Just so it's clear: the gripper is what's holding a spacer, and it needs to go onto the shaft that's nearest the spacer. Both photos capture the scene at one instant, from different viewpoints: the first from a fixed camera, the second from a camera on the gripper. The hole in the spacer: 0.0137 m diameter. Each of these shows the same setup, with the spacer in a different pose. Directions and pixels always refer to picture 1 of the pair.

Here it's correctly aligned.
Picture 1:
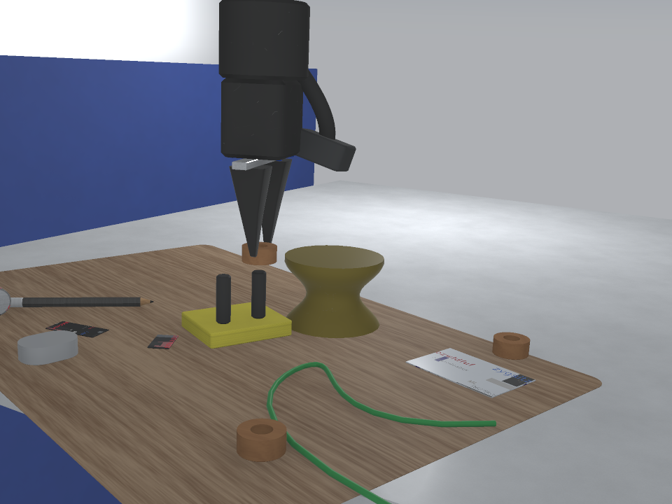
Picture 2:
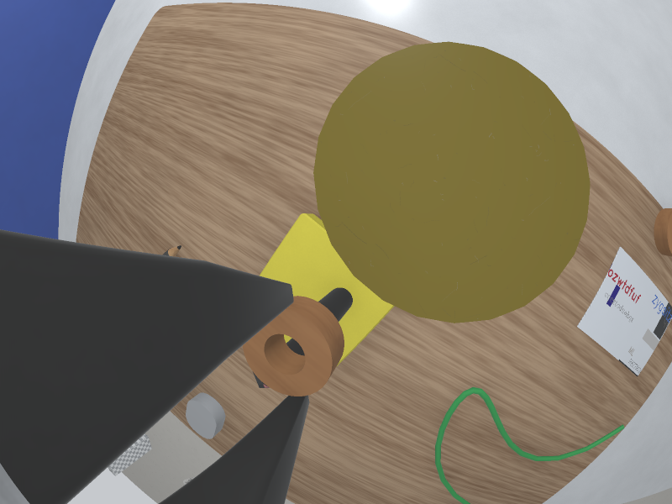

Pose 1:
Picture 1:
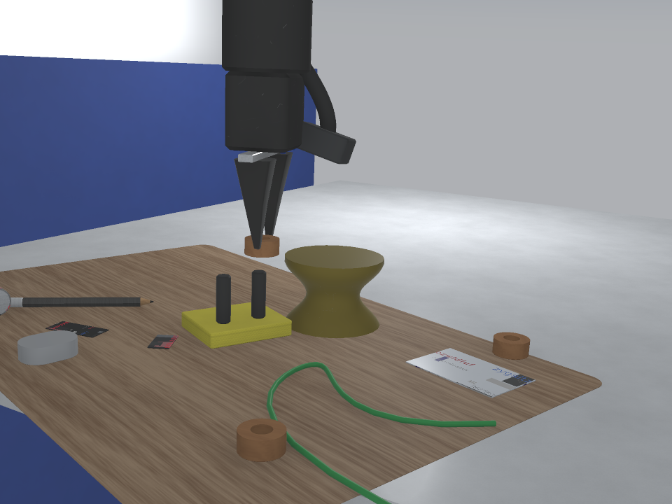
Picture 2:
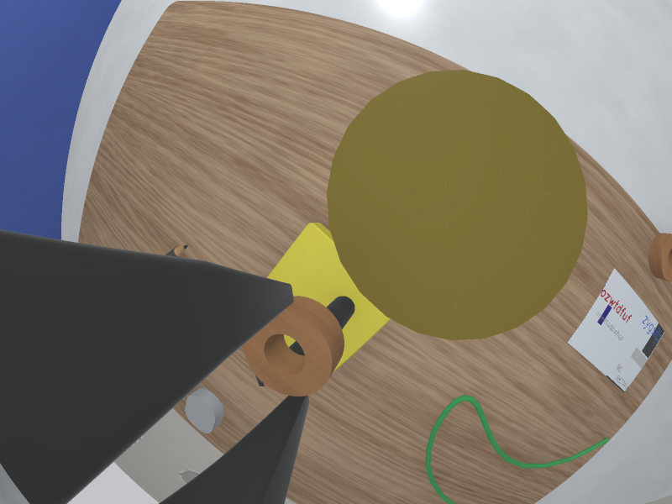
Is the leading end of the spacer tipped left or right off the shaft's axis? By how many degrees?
0°

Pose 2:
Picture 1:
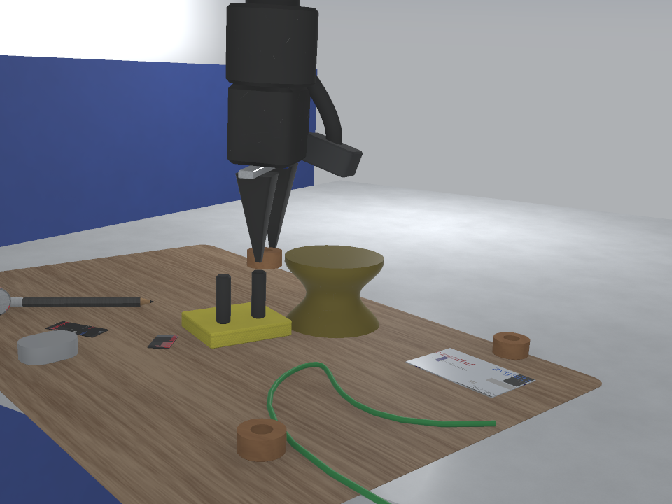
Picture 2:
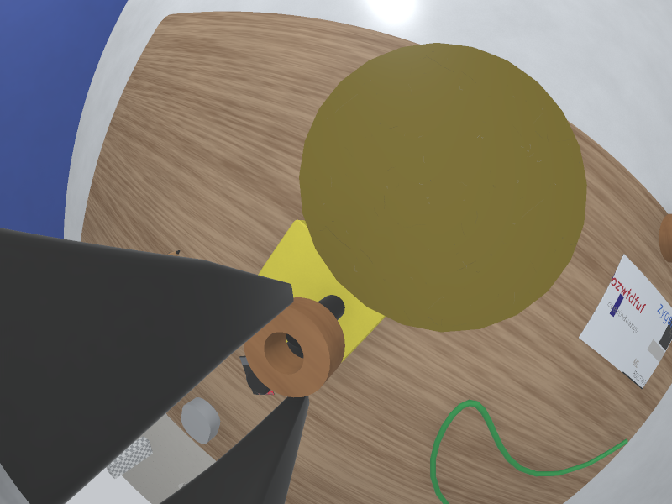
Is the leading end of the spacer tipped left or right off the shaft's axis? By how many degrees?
Right, 1°
